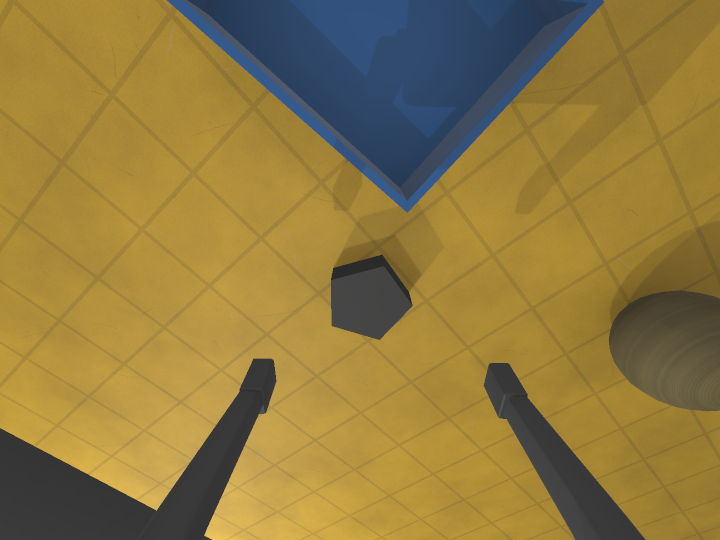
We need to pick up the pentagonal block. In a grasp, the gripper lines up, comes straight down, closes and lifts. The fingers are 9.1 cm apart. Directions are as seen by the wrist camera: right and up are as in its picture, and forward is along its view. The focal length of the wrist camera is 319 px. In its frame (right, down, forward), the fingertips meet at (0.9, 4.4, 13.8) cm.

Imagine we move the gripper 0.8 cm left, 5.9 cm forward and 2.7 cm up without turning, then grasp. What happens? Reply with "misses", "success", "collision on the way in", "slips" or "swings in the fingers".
success

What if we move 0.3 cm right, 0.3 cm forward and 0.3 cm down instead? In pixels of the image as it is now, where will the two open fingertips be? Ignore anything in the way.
(284, 374) and (491, 378)

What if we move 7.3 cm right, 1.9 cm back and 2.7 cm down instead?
(457, 459) and (700, 463)

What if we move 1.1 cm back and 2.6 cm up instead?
(268, 312) and (496, 317)

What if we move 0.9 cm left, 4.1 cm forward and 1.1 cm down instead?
(278, 366) and (440, 369)
